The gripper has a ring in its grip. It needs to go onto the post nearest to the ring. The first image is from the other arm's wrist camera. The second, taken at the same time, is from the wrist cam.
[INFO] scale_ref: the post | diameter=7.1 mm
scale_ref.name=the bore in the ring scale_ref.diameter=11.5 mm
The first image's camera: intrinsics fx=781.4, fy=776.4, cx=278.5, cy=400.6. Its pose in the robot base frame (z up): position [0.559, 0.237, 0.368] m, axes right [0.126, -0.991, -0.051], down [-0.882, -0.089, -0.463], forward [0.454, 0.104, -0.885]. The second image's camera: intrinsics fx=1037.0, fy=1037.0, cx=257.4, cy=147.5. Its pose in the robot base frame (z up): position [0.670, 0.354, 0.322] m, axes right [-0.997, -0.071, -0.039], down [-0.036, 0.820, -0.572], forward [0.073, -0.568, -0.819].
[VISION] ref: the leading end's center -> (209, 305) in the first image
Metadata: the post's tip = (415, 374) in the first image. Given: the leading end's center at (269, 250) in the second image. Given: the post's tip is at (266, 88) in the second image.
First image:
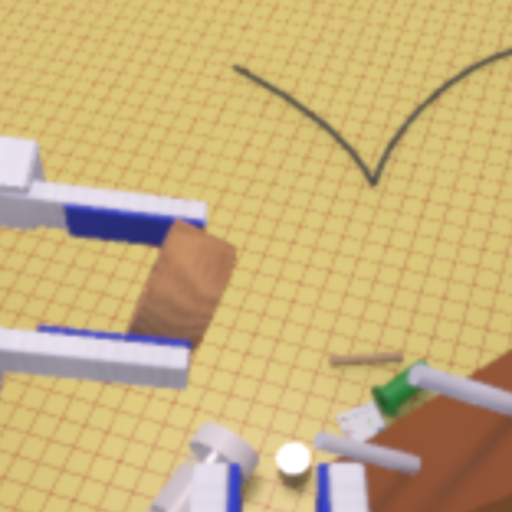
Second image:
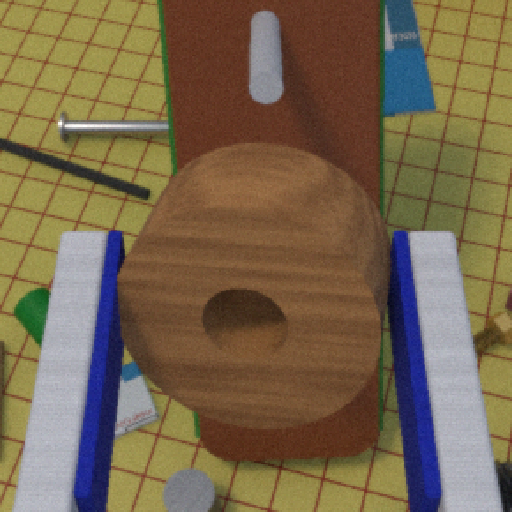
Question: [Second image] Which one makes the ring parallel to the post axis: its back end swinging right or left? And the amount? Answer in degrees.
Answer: 11° right
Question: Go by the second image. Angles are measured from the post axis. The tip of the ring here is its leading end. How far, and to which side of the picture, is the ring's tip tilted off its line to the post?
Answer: 11° to the right
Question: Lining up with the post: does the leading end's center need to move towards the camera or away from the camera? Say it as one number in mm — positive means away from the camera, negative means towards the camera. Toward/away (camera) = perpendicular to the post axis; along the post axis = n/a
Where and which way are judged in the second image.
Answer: 2
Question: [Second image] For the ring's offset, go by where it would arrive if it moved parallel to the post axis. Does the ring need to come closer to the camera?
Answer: No.
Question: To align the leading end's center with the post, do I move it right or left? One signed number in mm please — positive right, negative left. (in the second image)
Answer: 0
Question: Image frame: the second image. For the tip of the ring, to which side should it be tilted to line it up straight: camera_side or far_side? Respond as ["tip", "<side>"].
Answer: ["tip", "far_side"]
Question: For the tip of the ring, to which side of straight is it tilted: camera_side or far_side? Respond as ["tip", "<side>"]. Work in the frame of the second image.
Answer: ["tip", "camera_side"]
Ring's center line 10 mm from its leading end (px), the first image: (176, 289)
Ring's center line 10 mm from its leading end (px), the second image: (256, 290)
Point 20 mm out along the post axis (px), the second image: (267, 124)
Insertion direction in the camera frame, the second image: [0.00, -0.41, 0.91]
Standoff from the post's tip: 72 mm
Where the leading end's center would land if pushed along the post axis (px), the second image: (265, 79)
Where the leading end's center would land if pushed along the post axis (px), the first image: (418, 371)
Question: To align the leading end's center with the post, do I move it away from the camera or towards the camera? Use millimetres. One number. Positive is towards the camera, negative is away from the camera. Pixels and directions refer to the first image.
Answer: -1
